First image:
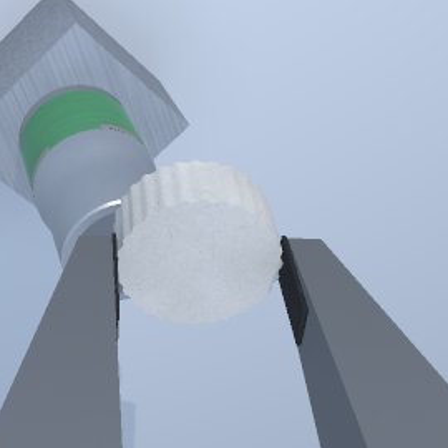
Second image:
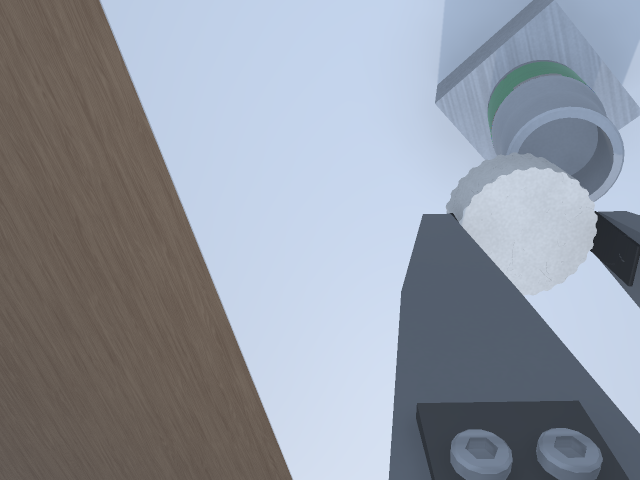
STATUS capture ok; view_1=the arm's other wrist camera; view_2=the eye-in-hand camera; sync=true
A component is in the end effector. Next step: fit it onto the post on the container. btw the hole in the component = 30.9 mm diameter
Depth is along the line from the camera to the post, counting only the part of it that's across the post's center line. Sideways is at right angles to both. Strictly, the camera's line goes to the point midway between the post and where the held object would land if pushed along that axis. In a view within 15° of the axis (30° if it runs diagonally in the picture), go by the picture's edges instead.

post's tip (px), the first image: [123, 252]
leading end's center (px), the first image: [191, 223]
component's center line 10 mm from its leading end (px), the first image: [196, 253]
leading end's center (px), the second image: [508, 215]
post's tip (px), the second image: [563, 162]
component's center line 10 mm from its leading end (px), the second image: [520, 229]
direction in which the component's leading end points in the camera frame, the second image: [-0.01, -0.40, 0.92]
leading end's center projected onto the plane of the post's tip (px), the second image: [506, 202]
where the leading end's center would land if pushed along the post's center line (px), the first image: [179, 202]

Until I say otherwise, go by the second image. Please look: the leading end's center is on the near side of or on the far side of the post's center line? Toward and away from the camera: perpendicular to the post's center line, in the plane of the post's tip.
far side

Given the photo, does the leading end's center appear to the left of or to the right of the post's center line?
left
